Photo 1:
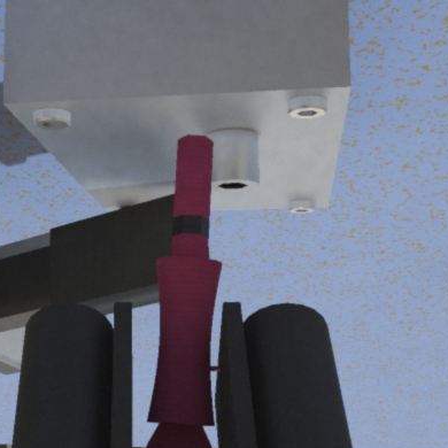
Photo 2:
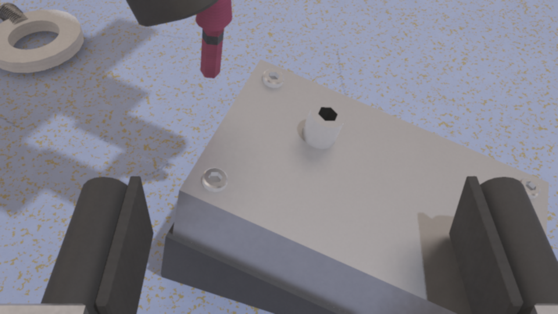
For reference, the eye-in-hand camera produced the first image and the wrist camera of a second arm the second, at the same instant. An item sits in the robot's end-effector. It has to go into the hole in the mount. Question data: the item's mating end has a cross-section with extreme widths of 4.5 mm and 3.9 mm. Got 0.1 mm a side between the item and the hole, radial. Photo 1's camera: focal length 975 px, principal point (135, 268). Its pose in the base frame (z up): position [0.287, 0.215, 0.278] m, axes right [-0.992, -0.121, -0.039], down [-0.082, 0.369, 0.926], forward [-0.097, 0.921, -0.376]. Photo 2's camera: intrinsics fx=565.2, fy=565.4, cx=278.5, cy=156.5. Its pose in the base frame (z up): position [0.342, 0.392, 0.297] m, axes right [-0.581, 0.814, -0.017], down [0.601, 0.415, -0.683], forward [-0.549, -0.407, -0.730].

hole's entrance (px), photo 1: (232, 185)
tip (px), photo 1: (195, 139)
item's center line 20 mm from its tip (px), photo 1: (187, 298)
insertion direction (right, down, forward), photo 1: [0.00, -0.99, 0.14]
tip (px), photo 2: (210, 72)
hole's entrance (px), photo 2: (327, 114)
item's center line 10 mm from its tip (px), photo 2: (212, 38)
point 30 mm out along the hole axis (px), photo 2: (373, 7)
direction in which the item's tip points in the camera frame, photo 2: [-0.15, 0.59, 0.80]
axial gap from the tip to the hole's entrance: 0 mm
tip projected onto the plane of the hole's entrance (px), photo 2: (209, 73)
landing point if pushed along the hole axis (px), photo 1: (195, 137)
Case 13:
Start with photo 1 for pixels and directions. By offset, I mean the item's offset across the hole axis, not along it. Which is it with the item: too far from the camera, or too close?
Too close to the camera, 28 mm.
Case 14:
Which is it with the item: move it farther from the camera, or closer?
Move it farther from the camera, 28 mm.
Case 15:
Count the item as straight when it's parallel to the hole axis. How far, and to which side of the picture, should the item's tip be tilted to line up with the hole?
3.3° to the left
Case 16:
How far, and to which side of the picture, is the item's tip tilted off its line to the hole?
3.3° to the right
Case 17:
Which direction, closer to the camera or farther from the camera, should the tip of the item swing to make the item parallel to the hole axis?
closer
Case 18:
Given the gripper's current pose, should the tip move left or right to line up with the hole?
right
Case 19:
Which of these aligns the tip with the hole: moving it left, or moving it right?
right
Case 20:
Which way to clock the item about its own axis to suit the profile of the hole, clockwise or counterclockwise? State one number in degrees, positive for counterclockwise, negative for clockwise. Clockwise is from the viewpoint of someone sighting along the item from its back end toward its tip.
8.8
